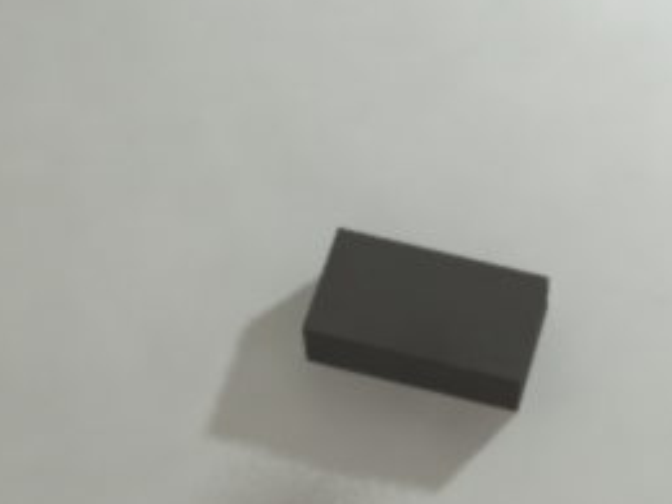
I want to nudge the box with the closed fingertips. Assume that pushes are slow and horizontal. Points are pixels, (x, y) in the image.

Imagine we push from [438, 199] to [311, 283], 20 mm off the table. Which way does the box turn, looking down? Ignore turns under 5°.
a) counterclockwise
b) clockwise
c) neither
a
